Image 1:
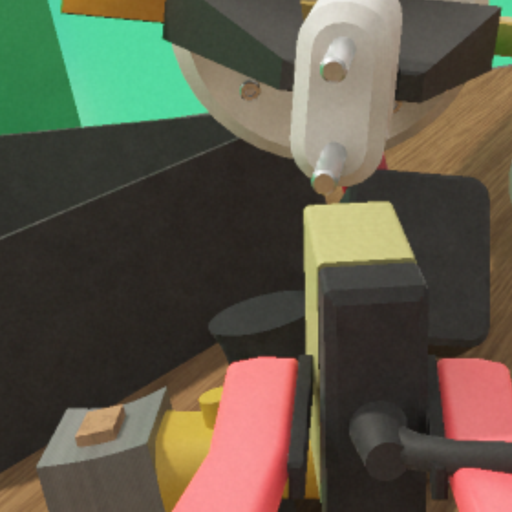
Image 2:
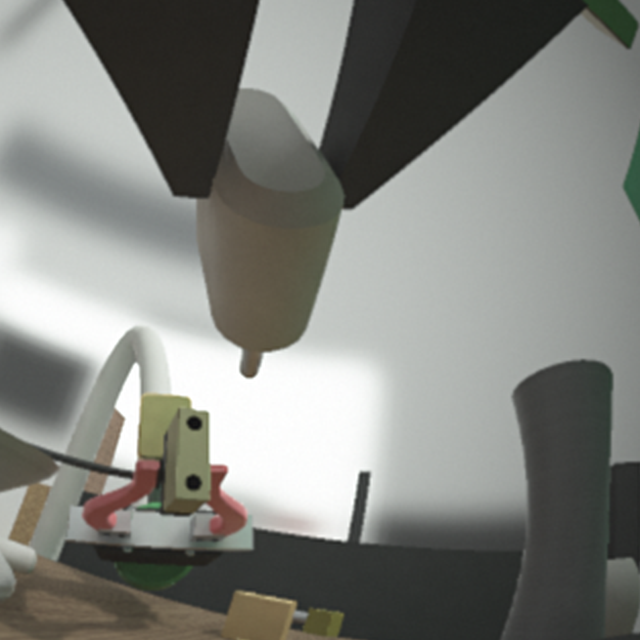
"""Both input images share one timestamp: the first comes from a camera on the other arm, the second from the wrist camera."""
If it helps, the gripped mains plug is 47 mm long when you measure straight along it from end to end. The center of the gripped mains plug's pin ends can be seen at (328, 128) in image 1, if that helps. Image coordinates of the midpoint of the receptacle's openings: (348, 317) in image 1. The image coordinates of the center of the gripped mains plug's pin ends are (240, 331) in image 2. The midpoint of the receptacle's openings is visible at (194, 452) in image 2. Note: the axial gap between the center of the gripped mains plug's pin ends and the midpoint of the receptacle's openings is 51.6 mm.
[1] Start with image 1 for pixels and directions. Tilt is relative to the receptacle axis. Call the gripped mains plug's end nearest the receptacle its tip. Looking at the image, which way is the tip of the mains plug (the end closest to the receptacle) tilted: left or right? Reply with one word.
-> left

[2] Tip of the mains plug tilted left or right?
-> Left

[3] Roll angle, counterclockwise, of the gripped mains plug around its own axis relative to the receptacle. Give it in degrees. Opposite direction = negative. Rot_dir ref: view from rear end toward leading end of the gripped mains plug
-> +5

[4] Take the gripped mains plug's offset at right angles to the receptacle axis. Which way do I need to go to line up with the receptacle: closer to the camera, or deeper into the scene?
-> Deeper into the scene.

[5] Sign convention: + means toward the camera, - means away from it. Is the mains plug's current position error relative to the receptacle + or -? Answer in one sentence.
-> The error is +.

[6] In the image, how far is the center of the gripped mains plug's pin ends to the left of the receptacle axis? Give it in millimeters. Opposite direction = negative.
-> -4.9

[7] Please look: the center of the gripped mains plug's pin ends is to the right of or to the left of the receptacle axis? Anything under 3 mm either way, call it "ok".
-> right

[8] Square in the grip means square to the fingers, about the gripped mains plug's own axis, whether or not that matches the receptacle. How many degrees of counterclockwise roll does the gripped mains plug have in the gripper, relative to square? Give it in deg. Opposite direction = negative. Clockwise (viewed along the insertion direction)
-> -2

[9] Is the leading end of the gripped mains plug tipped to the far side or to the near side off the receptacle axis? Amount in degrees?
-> 4° to the near side

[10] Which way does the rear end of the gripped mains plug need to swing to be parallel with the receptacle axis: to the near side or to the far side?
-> near side
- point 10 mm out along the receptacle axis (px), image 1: (339, 281)
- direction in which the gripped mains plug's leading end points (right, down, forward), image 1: [-0.12, 0.27, -0.96]
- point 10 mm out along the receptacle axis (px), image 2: (203, 440)
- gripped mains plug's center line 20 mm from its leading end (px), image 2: (250, 264)
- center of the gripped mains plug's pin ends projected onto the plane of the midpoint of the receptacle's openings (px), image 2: (184, 429)
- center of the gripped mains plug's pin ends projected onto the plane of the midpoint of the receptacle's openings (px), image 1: (374, 260)

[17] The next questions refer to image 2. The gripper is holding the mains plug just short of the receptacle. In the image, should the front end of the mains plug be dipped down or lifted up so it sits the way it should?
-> up
